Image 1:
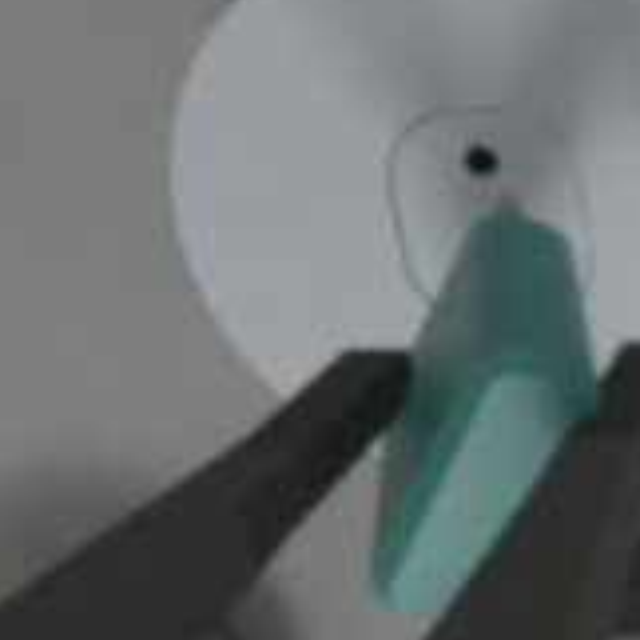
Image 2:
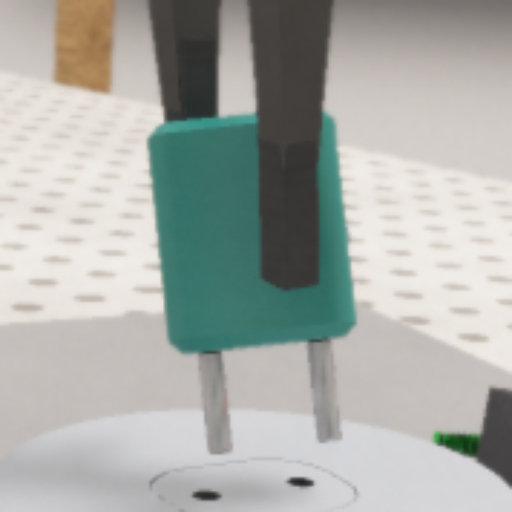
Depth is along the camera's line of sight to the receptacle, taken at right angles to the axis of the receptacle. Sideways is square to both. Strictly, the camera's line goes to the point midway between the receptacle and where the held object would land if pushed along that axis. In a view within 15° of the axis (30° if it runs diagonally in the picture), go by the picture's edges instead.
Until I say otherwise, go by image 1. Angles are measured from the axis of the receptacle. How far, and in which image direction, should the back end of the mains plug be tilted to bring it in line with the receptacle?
15.2° to the left
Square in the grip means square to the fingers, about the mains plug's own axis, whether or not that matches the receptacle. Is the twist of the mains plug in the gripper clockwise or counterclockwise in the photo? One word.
clockwise
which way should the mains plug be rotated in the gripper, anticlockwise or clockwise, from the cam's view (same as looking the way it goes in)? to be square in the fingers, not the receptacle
anticlockwise
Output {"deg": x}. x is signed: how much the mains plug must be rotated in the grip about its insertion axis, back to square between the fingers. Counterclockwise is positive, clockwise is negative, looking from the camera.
{"deg": 31.7}
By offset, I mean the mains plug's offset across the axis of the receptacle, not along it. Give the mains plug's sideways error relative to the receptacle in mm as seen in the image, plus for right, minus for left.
+2.6 mm
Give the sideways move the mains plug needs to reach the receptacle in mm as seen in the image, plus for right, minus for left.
-2.6 mm
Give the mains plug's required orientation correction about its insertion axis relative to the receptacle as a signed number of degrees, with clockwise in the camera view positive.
-32.4°
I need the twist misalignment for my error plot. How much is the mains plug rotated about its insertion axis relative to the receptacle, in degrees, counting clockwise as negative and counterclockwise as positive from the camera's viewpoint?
-32.4°
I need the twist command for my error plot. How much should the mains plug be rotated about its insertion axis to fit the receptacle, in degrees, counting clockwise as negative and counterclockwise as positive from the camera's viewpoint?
32.4°
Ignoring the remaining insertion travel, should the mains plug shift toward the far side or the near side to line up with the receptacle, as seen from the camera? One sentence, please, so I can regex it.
It should shift toward the near side.
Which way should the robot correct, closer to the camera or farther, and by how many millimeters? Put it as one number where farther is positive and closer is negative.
-2.7 mm
